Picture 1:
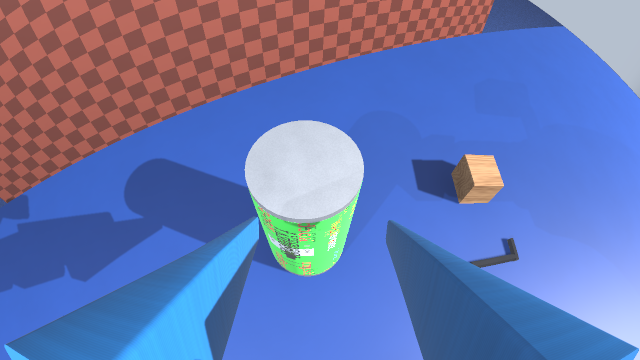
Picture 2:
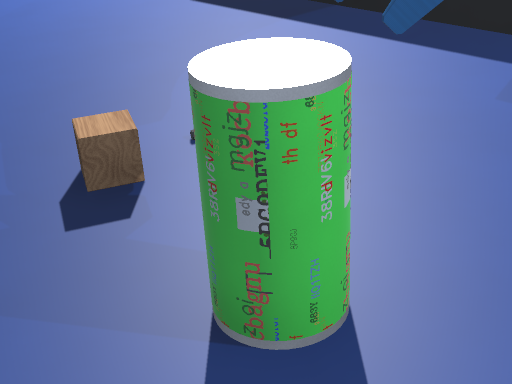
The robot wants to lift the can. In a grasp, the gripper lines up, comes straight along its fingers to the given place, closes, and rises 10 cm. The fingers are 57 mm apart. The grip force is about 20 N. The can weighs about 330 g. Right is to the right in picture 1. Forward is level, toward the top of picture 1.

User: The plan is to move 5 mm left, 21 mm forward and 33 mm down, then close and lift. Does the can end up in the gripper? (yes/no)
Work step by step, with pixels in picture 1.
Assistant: Open fingertips: (263, 215) and (361, 218)
Their height above the table: 101 mm
Way in: a finger hits the can at (261, 211).
Answer: no

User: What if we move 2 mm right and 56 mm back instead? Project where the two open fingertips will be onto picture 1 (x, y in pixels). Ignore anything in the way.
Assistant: (256, 357) and (401, 358)

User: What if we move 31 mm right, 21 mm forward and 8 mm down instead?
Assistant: (327, 195) and (435, 197)

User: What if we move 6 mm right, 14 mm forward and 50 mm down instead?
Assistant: (283, 238) and (376, 240)

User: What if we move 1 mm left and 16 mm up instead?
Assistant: (249, 212) and (391, 215)

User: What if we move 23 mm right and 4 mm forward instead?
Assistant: (309, 220) and (431, 222)

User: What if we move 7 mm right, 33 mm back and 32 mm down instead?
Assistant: (278, 310) and (390, 311)

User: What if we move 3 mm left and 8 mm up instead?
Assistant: (249, 220) and (384, 223)

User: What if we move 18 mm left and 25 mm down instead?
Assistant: (233, 244) and (342, 248)
